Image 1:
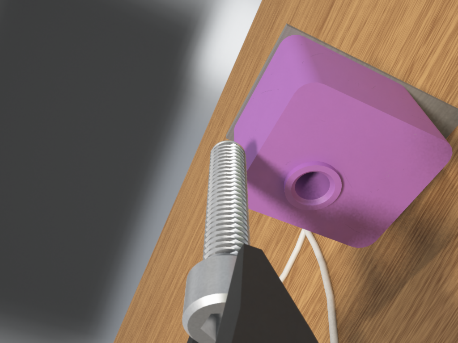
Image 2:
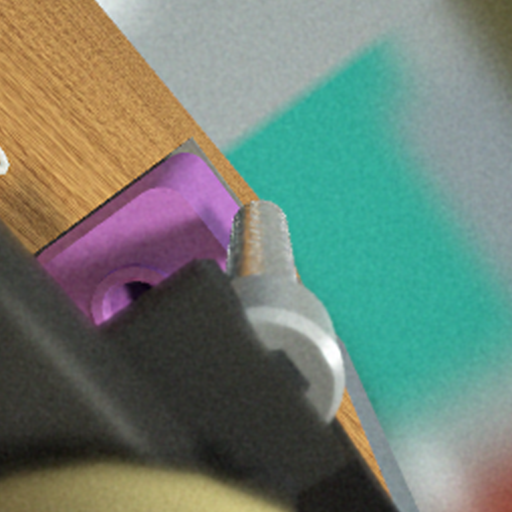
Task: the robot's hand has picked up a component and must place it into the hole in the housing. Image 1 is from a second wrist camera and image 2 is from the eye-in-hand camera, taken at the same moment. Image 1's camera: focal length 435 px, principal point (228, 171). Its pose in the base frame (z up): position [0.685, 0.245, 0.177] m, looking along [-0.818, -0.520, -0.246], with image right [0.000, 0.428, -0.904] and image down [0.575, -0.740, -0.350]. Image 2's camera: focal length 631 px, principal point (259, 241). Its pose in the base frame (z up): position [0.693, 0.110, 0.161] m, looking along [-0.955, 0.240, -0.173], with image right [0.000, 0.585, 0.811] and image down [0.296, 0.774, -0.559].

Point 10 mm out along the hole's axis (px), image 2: (130, 324)
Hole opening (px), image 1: (313, 188)
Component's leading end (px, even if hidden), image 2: (259, 226)
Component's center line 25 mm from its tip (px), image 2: (260, 253)
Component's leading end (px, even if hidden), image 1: (228, 154)

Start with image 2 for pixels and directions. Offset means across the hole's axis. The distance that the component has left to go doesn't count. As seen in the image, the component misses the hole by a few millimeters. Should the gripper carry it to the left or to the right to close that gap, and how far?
To the left, 27.5 mm

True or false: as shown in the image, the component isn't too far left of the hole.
True
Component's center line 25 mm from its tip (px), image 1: (227, 188)
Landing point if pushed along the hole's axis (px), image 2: (259, 226)
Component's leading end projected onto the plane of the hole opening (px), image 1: (228, 154)
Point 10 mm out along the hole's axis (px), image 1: (316, 202)
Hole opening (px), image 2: (137, 309)
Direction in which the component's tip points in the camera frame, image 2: [0.00, -0.29, 0.96]

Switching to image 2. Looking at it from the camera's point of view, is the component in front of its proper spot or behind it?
front

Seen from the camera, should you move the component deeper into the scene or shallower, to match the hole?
Deeper

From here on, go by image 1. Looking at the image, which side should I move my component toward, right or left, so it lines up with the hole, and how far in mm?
Right, 36.2 mm

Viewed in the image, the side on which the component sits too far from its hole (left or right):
Left
